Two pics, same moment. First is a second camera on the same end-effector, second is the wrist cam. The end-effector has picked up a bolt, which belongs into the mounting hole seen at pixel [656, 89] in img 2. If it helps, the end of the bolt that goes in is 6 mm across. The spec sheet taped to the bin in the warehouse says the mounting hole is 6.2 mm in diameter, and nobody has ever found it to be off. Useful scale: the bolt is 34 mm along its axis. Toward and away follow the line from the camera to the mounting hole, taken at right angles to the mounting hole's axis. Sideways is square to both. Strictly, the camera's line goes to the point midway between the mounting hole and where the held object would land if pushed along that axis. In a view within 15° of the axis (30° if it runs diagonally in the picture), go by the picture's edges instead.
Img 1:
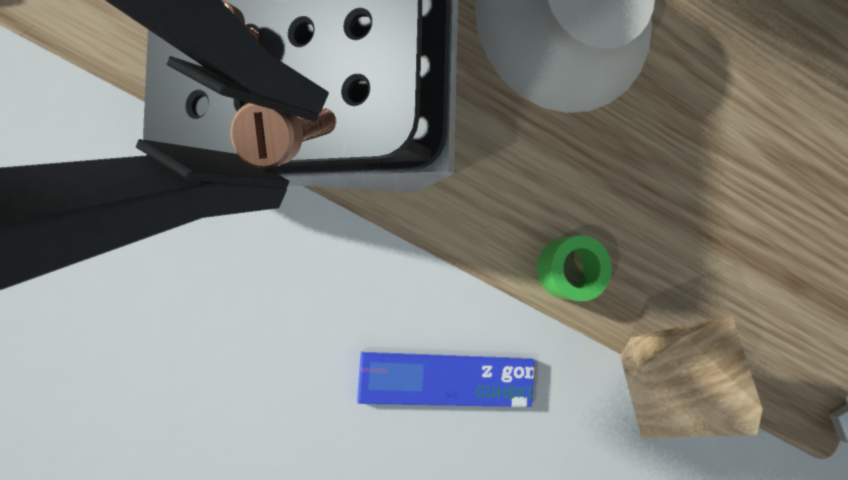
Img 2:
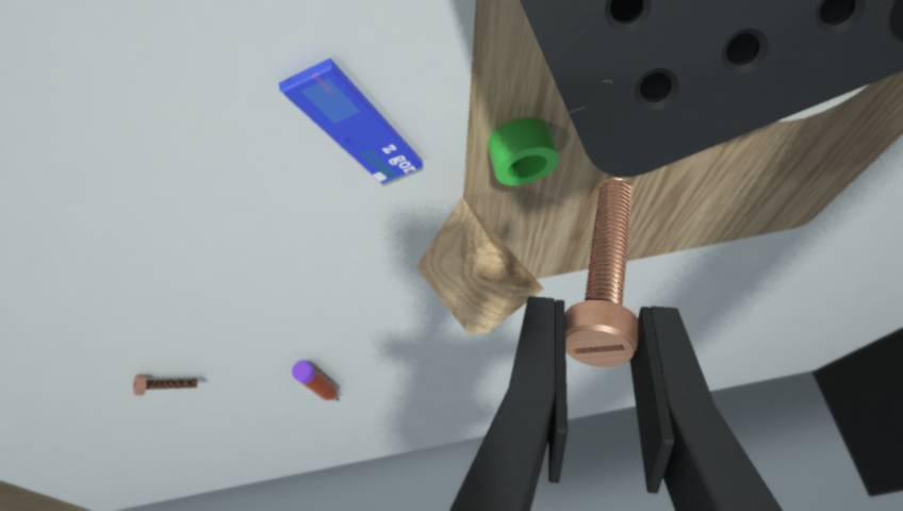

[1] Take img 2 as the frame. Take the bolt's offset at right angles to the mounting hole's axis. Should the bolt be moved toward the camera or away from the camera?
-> toward the camera
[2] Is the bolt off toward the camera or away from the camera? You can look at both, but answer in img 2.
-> away from the camera
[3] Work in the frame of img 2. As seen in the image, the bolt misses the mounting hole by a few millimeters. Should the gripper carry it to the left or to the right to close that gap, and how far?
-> To the right, 14 mm
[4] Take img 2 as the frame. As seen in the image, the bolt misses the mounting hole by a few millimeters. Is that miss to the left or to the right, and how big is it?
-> To the left, 14 mm
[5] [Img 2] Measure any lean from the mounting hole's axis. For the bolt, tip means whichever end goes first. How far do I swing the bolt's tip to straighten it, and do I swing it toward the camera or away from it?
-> 12°, away from the camera
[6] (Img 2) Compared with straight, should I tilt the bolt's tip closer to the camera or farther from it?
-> Farther from the camera.
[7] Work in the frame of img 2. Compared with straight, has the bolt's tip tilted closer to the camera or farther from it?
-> Closer to the camera.
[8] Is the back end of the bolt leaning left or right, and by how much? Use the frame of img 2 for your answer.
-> Left, 18°
